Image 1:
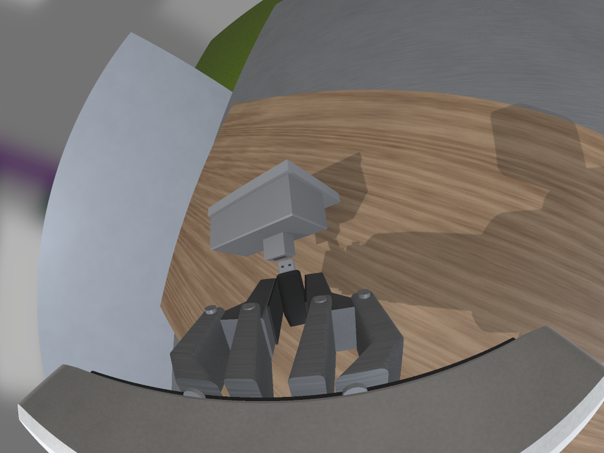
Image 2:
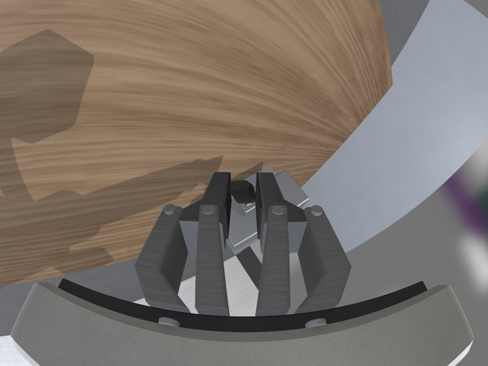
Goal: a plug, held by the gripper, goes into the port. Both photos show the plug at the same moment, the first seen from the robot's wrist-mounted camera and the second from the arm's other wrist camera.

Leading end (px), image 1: (285, 260)
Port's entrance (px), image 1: (279, 258)
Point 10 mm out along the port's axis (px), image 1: (281, 277)
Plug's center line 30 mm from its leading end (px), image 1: (298, 319)
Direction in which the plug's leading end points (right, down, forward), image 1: [-0.22, -0.84, 0.50]
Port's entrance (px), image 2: (251, 201)
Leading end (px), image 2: (247, 201)
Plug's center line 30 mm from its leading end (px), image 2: (240, 186)
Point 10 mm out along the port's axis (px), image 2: (252, 195)
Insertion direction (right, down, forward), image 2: [-0.01, 0.47, 0.88]
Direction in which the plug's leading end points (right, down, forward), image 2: [0.12, 0.32, 0.94]
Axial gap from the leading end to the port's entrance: 2 mm
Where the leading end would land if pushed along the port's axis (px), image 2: (247, 202)
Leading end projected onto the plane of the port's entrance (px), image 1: (284, 257)
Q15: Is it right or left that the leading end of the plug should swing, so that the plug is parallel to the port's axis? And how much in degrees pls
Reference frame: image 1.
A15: Right, 6.0°
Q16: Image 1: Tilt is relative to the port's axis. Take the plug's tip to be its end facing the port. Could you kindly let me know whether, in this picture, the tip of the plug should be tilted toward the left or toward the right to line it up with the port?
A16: The tip should be tilted toward the right.
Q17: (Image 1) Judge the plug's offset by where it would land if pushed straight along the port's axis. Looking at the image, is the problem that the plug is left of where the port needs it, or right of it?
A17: It's right of it.
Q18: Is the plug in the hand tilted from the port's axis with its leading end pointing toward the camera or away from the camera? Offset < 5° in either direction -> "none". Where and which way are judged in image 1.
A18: Away
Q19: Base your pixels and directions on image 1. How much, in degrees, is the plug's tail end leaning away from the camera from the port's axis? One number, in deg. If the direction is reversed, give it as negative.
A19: -10.1
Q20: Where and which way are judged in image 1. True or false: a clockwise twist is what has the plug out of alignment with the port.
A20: True
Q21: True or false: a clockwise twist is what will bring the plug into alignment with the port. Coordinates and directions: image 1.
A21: False
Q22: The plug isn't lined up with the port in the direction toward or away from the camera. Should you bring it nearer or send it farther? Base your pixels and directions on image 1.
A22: Farther
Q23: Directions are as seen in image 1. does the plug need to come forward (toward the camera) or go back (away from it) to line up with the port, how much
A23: back, 1 mm
